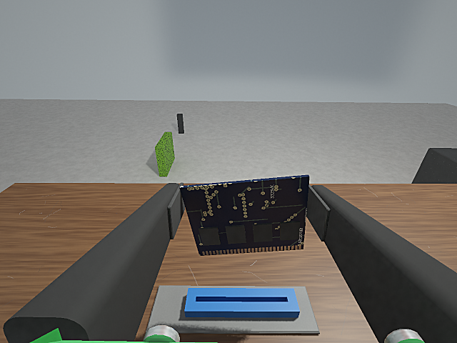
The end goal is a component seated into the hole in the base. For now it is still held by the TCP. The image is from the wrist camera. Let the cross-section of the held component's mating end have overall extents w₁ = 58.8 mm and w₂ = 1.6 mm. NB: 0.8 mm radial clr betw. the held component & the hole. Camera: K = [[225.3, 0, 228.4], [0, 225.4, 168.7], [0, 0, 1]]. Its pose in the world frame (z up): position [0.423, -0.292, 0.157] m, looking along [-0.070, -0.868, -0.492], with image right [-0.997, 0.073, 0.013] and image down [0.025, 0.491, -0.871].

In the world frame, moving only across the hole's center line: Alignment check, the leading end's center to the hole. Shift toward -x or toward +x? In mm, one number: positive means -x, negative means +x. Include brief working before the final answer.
Move to the right ≈ -3.0 mm, along [-0.98, 0.21, 0.00]
Move away from the viewer ≈ -2.2 mm, along [-0.21, -0.98, 0.00]
x: -3.0 × -0.98 + -2.2 × -0.21 = 3.4 mm
Final answer: -3.4
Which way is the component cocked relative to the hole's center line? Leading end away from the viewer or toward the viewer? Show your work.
Leading end at [250, 251]
30 mm back along its center line: [246, 212]
If it were straight, that would be at [254, 210]
The difference has a component of 2.5 px toward the viewer
At about 1.3 px/mm, that's 2.5 / 1.3 = 1.9 mm
Its rear end leans asin(1.9 / 30) = 4° that way, so its leading end points away from the viewer
Final answer: Away
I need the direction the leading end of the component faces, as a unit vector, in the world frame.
[-0.13, -0.04, -0.99]
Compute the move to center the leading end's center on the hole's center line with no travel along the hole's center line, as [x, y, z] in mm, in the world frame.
[3.4, 1.5, 0.0]
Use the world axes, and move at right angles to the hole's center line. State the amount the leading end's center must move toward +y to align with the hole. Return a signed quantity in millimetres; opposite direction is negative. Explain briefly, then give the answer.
Move to the right ≈ -3.0 mm, along [-0.98, 0.21, 0.00]
Move away from the viewer ≈ -2.2 mm, along [-0.21, -0.98, 0.00]
y: -3.0 × 0.21 + -2.2 × -0.98 = 1.5 mm
Final answer: +1.5
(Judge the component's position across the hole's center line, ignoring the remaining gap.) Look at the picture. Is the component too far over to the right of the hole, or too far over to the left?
right
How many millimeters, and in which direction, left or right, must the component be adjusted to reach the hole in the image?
3.0 mm, left
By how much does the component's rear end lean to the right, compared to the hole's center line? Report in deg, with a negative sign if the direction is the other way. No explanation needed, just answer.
-7
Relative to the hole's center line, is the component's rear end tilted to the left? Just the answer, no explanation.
Yes
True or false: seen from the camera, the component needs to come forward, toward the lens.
True
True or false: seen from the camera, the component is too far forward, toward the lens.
False
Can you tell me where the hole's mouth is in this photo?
[241, 299]
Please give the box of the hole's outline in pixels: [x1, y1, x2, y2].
[195, 296, 288, 301]
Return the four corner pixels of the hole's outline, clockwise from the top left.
[195, 296], [287, 297], [288, 301], [195, 301]
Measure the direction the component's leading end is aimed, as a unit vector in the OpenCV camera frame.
[0.12, 0.84, 0.53]
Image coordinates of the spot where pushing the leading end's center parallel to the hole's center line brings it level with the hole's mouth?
[246, 296]
